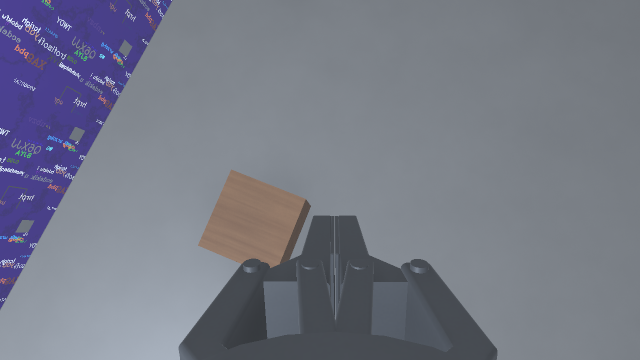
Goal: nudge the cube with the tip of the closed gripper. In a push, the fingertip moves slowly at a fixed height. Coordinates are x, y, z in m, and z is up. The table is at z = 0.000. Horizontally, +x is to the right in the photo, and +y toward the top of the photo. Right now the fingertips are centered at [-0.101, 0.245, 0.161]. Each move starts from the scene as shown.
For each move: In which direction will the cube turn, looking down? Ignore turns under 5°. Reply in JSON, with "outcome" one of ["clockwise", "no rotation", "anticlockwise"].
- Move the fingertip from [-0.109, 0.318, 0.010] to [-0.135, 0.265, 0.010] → {"outcome": "clockwise"}
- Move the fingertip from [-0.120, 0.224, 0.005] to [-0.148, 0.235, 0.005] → {"outcome": "clockwise"}
